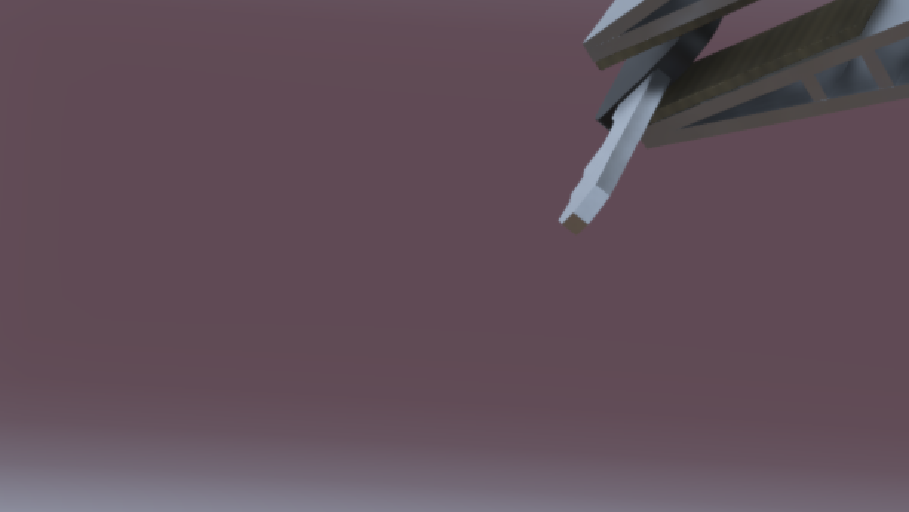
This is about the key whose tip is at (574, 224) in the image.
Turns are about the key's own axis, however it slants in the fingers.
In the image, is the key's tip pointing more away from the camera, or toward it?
Toward
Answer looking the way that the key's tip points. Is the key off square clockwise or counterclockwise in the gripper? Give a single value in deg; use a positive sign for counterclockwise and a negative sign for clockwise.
-19
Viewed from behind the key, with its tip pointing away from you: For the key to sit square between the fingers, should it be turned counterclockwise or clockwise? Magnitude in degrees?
19° counterclockwise
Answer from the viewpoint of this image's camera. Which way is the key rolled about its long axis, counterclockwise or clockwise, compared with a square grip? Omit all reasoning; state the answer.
Counterclockwise
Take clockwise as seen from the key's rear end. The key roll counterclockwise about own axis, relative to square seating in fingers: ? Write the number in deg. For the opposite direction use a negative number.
-19
